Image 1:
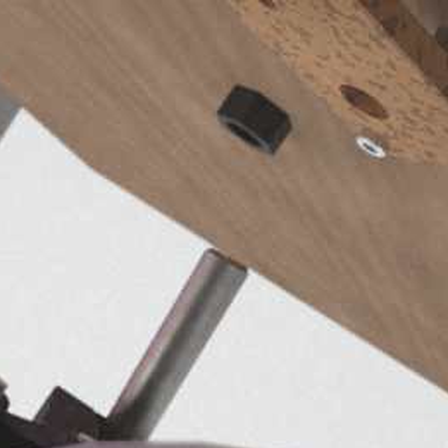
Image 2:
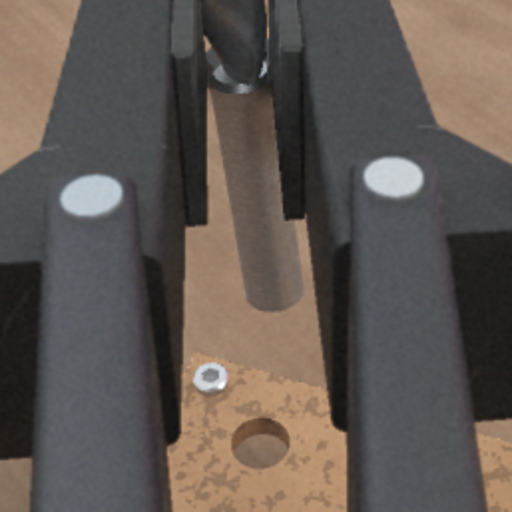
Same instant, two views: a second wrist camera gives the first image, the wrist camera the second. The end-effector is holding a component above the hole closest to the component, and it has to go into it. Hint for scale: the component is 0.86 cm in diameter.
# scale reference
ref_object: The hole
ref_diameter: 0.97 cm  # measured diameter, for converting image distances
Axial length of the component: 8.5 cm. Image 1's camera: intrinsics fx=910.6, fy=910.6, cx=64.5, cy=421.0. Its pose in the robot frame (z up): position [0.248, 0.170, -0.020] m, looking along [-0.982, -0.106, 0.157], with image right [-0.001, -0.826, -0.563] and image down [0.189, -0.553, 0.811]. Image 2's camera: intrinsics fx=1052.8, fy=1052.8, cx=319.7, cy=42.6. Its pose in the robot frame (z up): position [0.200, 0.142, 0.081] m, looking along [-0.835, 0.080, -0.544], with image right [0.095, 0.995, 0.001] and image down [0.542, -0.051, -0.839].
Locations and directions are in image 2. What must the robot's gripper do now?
Swing the component's back end 5.3° to the right and 5.0° toward the viewer, pivoting on its leading end. Shift the component 3 mm to the left and 1 mm toward the viewer. Then slide it straight in.
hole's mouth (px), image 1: (364, 102)
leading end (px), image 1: (229, 257)
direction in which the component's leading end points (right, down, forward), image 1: [0.48, -0.84, -0.25]
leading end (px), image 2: (275, 295)
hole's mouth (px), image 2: (260, 442)
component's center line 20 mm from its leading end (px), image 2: (258, 184)
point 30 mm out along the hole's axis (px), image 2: (254, 313)
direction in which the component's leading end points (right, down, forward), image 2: [0.10, 0.88, 0.47]
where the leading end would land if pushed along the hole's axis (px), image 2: (280, 436)
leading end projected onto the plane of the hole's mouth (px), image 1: (347, 91)
